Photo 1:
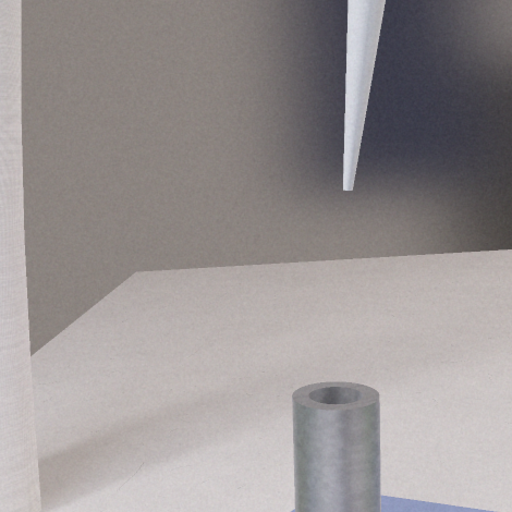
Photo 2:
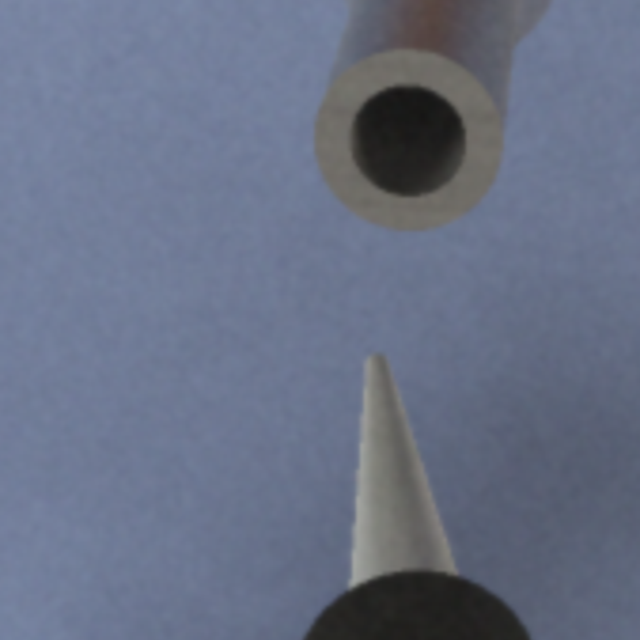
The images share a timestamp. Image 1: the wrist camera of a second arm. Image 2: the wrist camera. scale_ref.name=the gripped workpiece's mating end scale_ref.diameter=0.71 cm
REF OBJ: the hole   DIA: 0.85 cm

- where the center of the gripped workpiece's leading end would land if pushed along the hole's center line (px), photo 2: (410, 197)
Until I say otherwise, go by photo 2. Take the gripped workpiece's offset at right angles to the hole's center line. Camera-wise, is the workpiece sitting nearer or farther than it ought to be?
farther
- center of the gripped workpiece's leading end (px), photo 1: (347, 190)
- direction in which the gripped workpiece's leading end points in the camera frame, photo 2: [0.00, -0.23, 0.97]
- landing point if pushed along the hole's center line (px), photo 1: (351, 403)
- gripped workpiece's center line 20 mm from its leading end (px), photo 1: (361, 53)
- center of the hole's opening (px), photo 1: (335, 395)
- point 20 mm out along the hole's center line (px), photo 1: (333, 270)
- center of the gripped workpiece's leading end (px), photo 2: (377, 363)
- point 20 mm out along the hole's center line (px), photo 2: (389, 230)
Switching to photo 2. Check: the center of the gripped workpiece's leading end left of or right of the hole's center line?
right
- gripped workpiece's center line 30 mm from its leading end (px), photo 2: (404, 584)
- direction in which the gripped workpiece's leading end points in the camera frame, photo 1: [-0.09, 0.99, 0.13]
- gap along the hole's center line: 32.8 mm
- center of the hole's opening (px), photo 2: (408, 140)
